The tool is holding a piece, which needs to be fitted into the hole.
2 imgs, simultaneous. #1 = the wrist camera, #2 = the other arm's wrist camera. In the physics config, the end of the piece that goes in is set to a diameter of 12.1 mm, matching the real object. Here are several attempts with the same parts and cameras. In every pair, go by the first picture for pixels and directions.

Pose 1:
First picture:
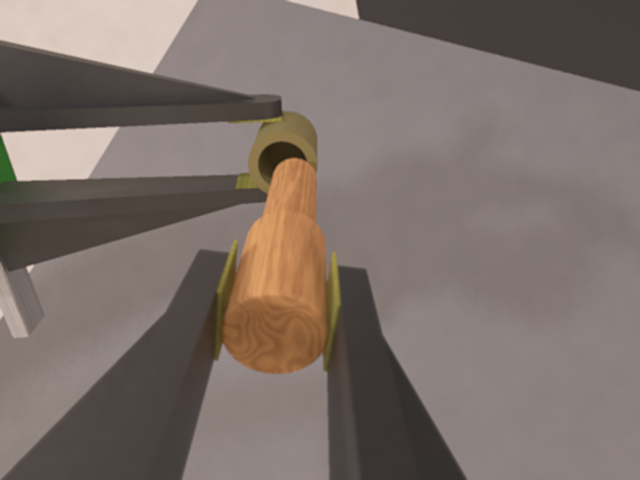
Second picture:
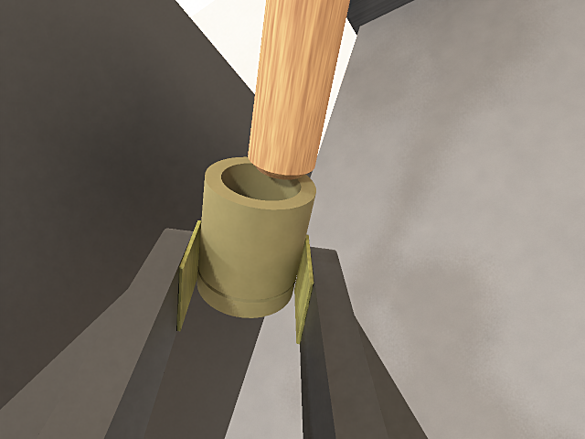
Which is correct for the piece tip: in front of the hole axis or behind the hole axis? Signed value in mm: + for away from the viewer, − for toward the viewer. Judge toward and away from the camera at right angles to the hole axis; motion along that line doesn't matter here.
2.3
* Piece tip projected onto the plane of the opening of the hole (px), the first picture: (295, 175)
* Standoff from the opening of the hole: 1.3 mm

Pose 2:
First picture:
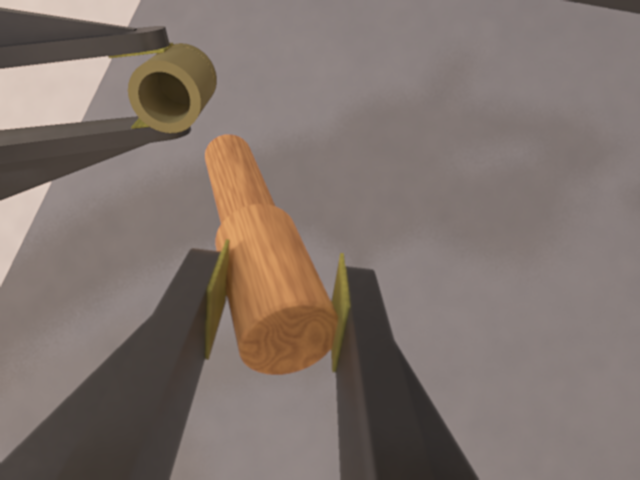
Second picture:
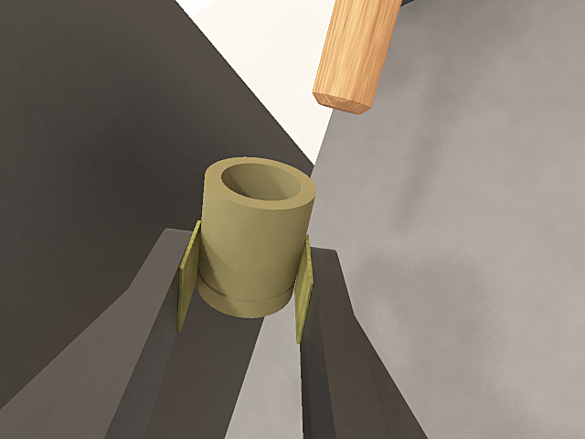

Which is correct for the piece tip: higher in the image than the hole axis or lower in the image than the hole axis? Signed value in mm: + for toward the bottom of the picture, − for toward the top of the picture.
11.5
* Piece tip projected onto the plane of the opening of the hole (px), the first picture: (233, 139)
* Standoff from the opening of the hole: 10.1 mm

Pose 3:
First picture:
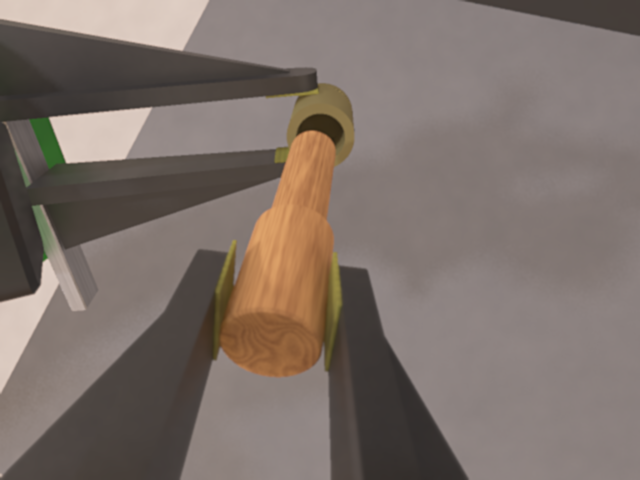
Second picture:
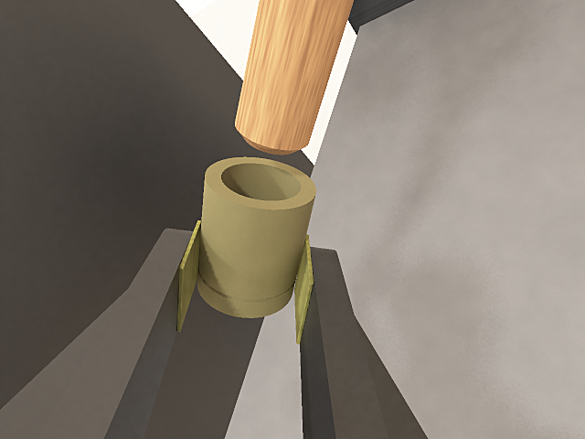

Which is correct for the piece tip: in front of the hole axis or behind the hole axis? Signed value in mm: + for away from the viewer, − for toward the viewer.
0.7
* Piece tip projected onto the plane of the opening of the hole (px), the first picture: (315, 139)
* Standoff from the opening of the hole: 7.9 mm

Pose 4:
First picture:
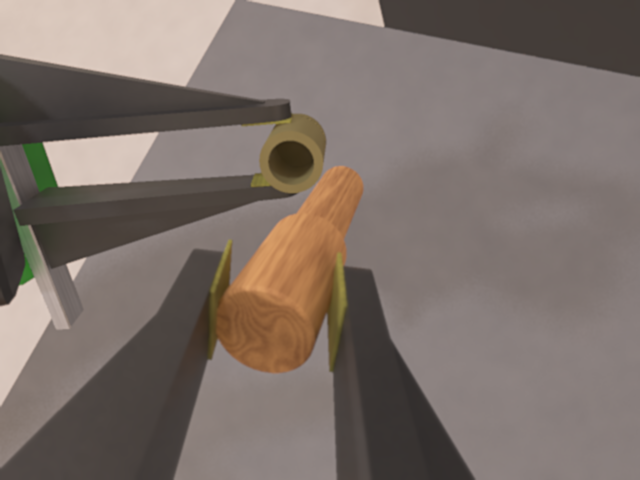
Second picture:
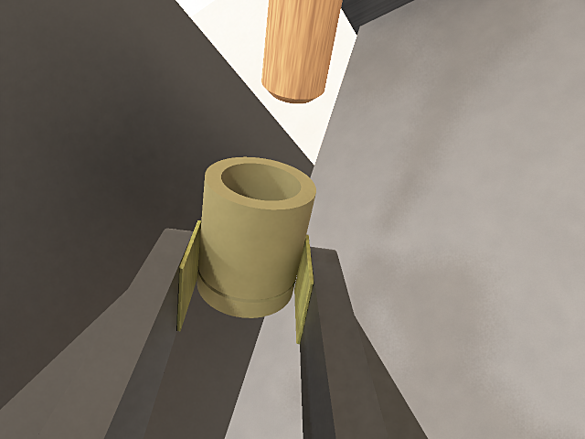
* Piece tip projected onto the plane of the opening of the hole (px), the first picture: (343, 171)
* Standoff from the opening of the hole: 11.7 mm

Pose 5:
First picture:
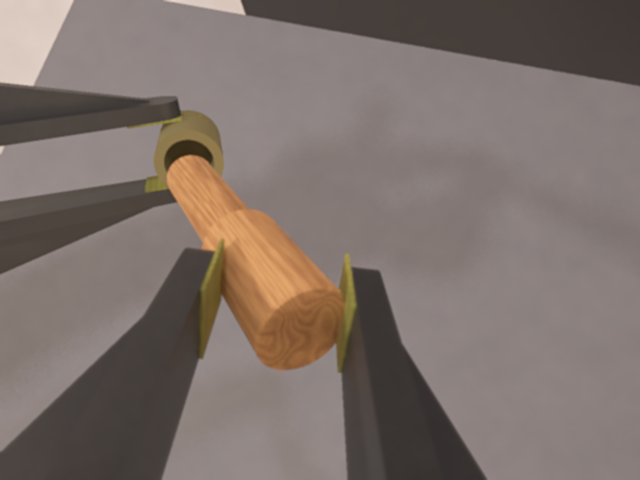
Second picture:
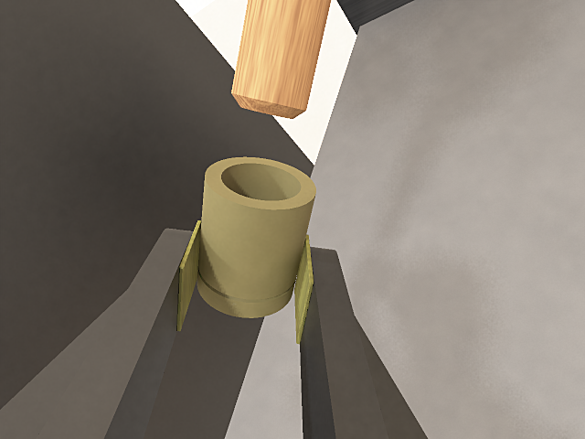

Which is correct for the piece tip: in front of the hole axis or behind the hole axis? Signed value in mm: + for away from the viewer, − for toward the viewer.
-0.8
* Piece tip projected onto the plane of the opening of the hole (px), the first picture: (189, 160)
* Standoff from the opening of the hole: 11.9 mm
